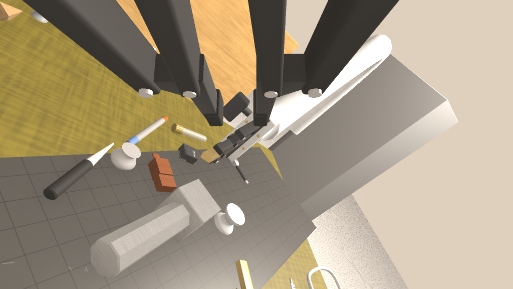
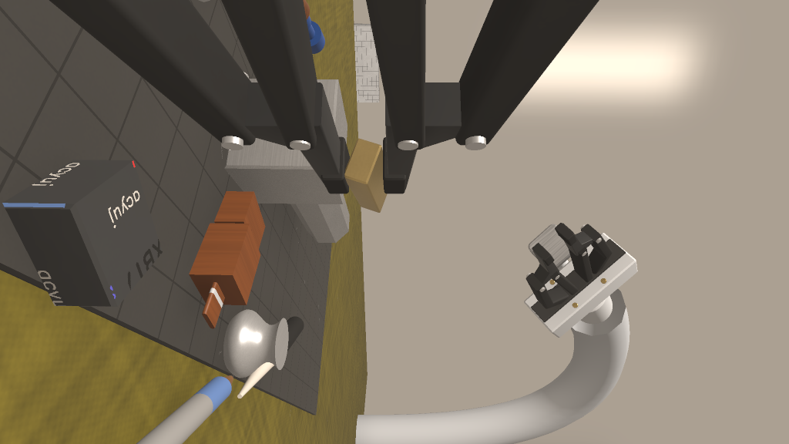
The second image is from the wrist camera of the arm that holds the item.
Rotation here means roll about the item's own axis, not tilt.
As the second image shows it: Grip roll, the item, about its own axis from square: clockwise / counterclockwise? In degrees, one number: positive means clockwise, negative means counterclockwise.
20

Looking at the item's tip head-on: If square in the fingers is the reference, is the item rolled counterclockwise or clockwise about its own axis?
Counterclockwise

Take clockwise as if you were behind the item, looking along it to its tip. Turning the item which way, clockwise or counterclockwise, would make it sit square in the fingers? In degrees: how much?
20 degrees counterclockwise
